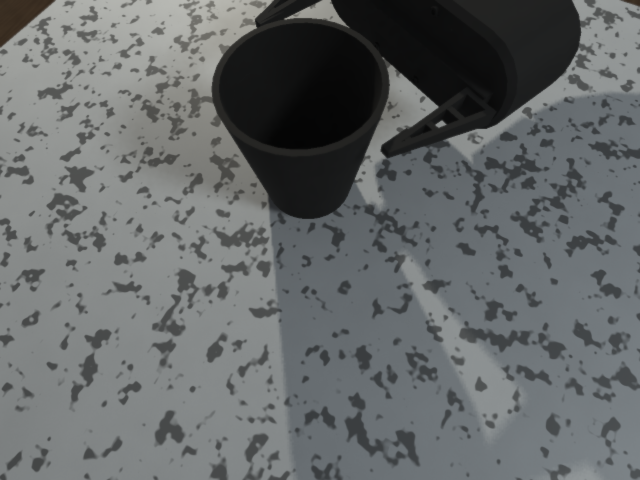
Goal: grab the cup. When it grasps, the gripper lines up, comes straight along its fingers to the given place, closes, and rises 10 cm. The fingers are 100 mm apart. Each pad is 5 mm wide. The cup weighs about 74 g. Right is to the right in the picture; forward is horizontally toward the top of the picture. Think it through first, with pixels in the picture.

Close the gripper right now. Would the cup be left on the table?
Open fingertips: (260, 28) and (380, 148)
Their height above the table: 83 mm
Way in: clear.
The fingers overlap it by 31 mm from their tips.
Width at the pads: 77 mm
Once gripped, the pads press on it about 20° from head-on.
Weight: about 74 g
Center of mass: (305, 143)
The pads can hold that.
Answer: No.
